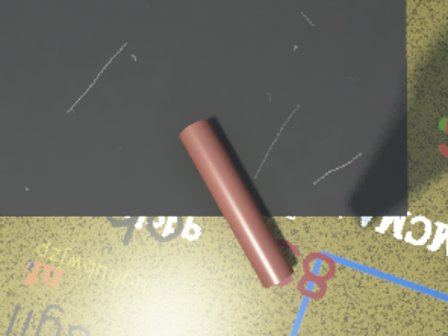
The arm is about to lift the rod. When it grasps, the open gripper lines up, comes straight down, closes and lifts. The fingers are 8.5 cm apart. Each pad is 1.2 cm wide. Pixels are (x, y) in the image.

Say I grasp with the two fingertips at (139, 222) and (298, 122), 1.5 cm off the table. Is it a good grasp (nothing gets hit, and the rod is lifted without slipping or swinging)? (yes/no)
no
